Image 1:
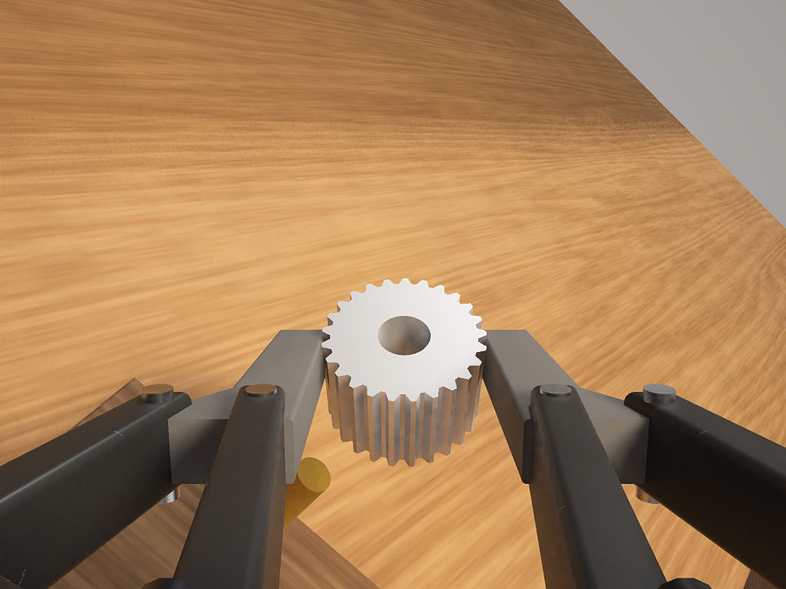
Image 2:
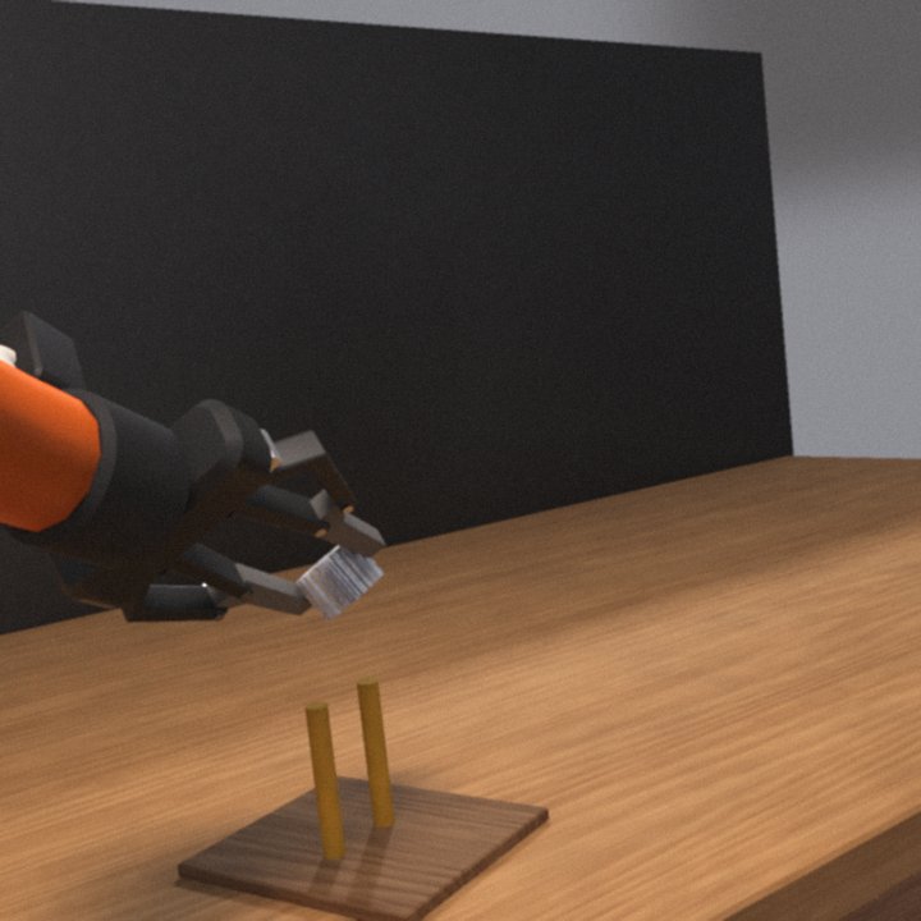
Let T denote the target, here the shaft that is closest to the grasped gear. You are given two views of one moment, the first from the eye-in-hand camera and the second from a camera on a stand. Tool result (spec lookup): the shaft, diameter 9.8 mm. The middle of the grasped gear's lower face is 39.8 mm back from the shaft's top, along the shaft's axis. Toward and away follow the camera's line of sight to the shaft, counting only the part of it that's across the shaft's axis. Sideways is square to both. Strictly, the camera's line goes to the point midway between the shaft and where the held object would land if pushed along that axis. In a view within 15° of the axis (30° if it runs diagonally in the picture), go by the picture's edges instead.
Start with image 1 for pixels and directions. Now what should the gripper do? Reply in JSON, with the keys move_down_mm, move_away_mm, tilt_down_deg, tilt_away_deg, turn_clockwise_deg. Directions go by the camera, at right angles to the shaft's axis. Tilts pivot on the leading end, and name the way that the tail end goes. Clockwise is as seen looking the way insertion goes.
{"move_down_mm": -2.2, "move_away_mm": 3.0, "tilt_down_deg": 26, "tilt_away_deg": 23, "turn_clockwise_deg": 0}

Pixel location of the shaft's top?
(314, 474)

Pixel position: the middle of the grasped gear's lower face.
(403, 401)

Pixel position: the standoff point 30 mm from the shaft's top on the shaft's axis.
(378, 411)

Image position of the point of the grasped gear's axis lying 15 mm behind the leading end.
(403, 358)

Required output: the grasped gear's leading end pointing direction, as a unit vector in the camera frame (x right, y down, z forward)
[0.00, 0.71, 0.70]

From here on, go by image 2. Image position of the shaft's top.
(367, 681)

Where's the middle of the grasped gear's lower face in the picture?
(355, 597)

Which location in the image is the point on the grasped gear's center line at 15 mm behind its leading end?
(333, 571)

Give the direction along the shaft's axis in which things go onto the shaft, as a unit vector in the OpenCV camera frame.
[0.11, 0.99, 0.10]

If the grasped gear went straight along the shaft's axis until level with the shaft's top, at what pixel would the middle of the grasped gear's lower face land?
(365, 683)

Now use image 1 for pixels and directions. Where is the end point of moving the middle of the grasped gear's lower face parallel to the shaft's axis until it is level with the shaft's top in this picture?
(313, 487)

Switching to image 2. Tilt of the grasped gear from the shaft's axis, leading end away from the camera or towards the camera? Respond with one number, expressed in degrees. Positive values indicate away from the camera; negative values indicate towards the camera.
-7

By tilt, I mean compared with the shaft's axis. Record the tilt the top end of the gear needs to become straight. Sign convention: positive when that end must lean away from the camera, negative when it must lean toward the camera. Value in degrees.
-7°
